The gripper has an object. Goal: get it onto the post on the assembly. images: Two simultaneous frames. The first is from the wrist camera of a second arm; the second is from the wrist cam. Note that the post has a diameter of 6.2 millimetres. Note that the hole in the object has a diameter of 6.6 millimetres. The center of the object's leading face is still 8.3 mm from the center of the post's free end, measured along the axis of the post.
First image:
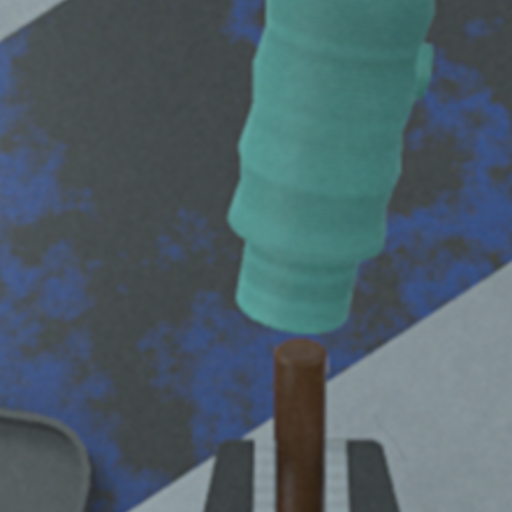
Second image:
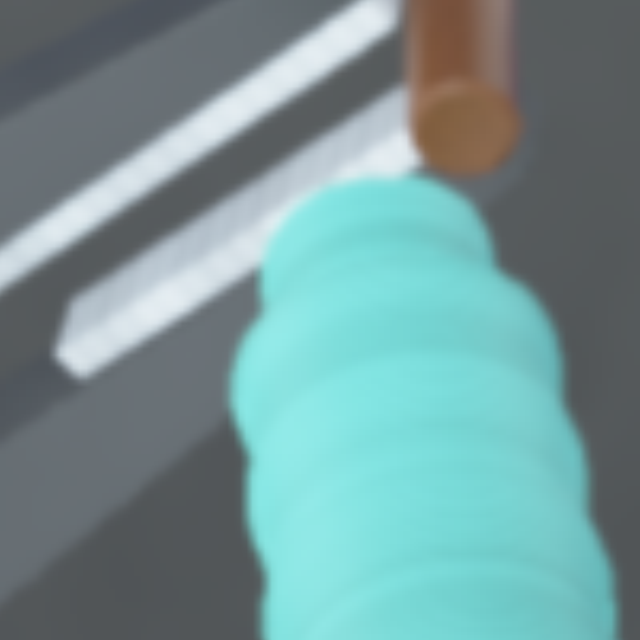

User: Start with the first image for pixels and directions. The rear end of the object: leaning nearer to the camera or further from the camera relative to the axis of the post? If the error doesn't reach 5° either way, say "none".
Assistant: none

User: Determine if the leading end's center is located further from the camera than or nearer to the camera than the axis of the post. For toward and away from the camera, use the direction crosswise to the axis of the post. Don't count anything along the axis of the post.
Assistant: Nearer

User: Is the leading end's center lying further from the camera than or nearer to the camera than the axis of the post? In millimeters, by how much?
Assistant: 5.6 mm nearer

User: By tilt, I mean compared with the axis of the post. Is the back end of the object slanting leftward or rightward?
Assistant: It slants rightward.
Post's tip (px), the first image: [300, 349]
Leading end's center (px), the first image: [291, 307]
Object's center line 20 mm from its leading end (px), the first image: [323, 137]
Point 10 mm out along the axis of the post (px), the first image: [301, 271]
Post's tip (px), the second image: [463, 133]
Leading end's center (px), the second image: [374, 261]
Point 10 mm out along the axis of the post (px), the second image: [466, 233]
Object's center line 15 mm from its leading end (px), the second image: [409, 450]
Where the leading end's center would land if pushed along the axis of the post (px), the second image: [375, 178]
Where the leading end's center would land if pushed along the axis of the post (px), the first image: [291, 373]
